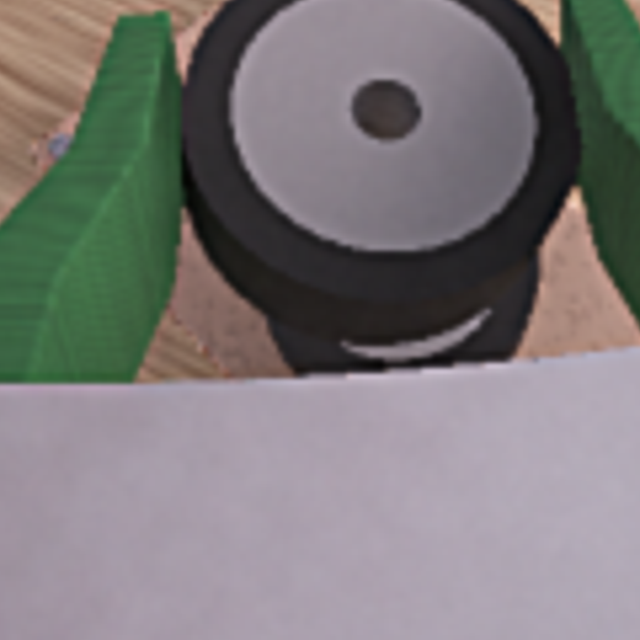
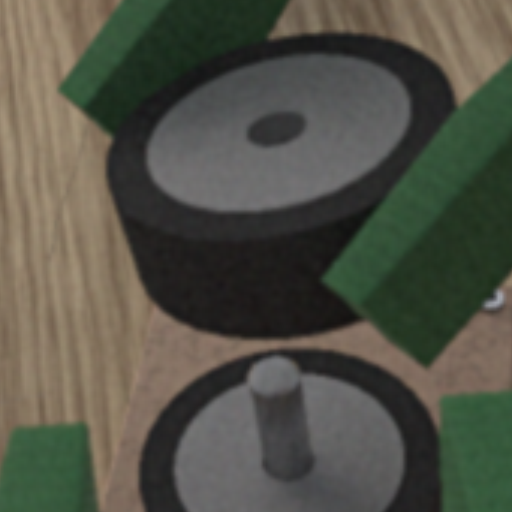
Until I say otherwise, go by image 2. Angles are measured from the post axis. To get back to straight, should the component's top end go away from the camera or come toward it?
Toward

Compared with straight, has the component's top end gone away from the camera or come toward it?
Away

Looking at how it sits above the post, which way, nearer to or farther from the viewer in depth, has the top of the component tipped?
Away from the viewer

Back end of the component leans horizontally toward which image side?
Left

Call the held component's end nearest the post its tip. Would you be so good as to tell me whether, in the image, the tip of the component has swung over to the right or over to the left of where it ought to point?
It has swung 6° over to the right.

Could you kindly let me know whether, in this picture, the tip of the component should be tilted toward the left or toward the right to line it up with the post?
The tip should be tilted toward the left.

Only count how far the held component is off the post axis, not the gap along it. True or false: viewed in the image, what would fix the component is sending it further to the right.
False

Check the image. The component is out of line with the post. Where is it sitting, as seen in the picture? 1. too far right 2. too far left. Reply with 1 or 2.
1

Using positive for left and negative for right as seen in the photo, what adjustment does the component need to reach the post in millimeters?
+7.7 mm
